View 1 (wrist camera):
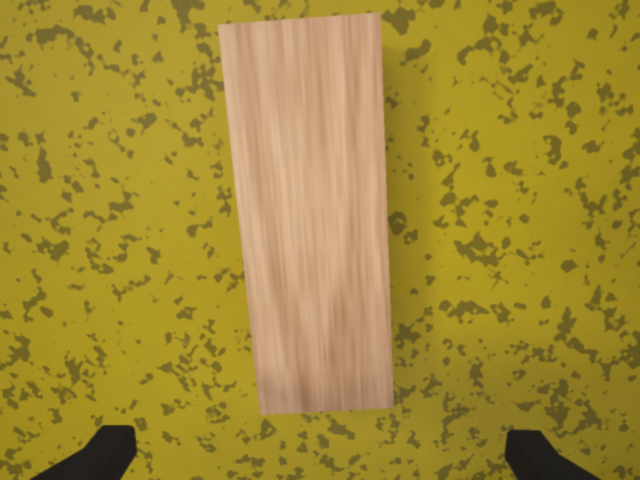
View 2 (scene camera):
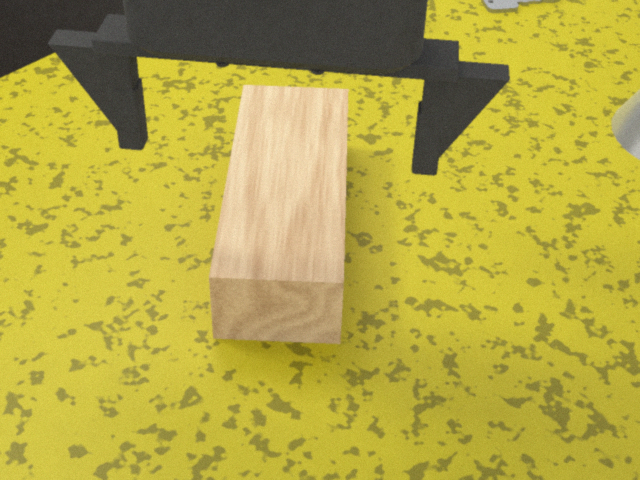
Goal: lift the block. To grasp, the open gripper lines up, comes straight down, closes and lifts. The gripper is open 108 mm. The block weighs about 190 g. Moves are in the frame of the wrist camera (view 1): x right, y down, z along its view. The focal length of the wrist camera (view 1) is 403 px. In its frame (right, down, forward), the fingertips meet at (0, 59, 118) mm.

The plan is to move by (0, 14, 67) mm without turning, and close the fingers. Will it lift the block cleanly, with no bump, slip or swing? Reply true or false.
false

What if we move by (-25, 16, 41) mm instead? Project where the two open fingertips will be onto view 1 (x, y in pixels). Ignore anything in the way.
(121, 428) and (394, 431)

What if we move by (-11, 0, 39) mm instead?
(154, 390) and (430, 393)

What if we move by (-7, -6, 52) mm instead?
(175, 366) and (431, 368)

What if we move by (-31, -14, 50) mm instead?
(117, 347) and (376, 349)

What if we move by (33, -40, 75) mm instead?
(275, 279) and (500, 281)

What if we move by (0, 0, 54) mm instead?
(194, 377) and (446, 379)
